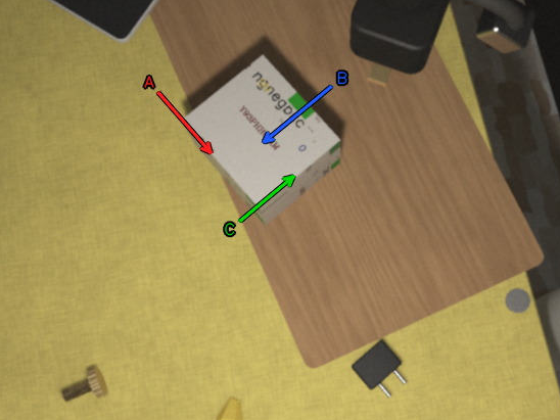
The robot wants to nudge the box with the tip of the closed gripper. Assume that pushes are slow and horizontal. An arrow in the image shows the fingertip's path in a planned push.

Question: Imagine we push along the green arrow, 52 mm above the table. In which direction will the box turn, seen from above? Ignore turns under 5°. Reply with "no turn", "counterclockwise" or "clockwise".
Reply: counterclockwise
